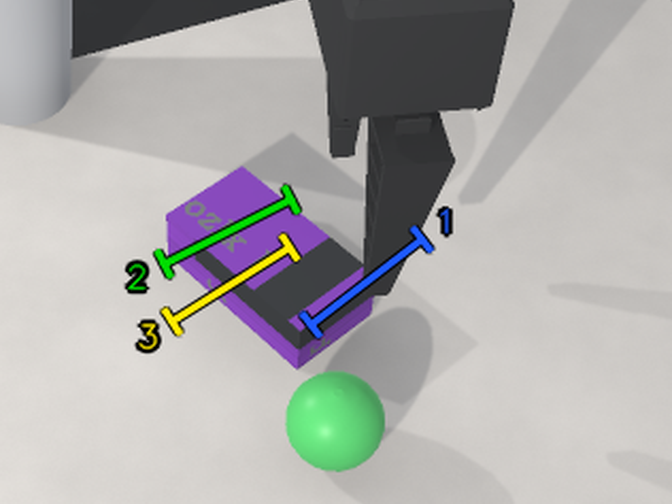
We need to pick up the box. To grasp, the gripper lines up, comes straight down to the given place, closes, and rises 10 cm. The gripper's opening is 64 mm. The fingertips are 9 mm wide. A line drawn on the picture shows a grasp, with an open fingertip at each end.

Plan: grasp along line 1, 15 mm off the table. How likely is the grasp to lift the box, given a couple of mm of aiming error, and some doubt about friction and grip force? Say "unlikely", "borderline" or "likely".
unlikely
